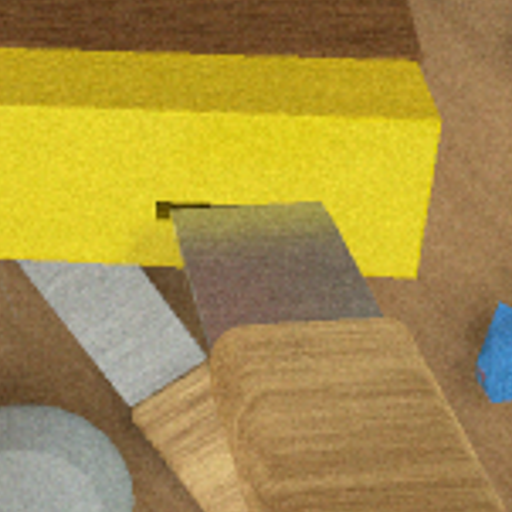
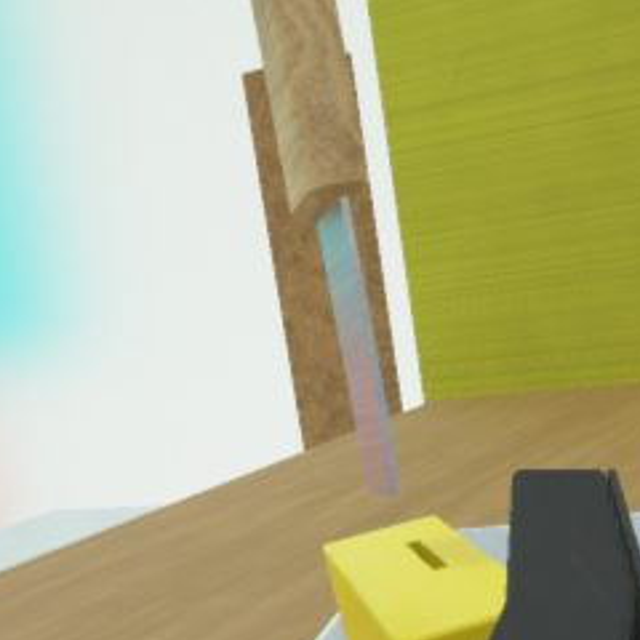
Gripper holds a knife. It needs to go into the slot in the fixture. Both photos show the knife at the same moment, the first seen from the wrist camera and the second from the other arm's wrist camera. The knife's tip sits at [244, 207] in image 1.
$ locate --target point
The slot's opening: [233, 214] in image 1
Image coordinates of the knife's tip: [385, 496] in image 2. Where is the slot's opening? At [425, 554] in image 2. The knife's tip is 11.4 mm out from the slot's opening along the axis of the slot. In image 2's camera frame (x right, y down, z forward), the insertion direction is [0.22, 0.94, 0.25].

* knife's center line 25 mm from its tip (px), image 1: [274, 278]
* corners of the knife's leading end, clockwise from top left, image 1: [169, 209], [320, 200], [320, 205], [169, 214]
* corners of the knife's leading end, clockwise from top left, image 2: [371, 496], [374, 495], [401, 496], [398, 497]
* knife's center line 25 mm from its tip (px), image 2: [357, 349]
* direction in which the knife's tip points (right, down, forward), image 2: [0.19, 0.98, 0.10]
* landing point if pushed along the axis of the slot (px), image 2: [400, 559]
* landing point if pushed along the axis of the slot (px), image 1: [244, 184]
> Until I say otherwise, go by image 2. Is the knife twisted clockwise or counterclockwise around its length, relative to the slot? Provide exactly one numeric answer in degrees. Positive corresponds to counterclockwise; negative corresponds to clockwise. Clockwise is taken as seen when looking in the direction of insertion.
+3.2
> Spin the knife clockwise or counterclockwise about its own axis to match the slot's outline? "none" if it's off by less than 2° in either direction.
clockwise
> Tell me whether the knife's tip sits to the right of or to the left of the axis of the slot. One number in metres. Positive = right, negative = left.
-0.0045
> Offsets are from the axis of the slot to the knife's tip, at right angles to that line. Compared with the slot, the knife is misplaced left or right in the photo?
Left
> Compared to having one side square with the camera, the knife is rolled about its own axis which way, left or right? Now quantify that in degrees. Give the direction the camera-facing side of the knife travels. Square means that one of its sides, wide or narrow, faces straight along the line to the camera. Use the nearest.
12.3° right
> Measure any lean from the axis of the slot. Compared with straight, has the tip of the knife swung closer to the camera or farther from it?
closer
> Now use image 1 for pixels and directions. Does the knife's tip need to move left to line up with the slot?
yes
